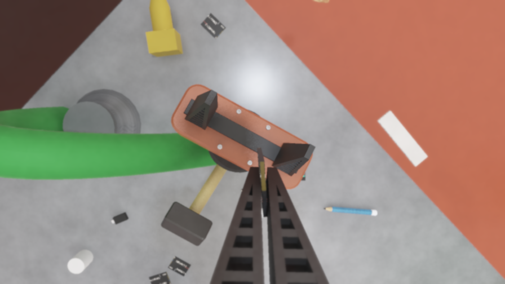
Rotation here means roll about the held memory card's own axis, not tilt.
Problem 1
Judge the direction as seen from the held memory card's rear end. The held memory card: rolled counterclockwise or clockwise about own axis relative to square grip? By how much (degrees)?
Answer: Counterclockwise, 6°
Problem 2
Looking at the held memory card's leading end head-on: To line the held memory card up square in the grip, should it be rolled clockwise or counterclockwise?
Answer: Counterclockwise
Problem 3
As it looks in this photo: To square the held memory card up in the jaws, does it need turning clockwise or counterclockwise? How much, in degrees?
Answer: Clockwise, 6°
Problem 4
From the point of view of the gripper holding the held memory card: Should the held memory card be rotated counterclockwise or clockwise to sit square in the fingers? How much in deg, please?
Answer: Clockwise, 6°
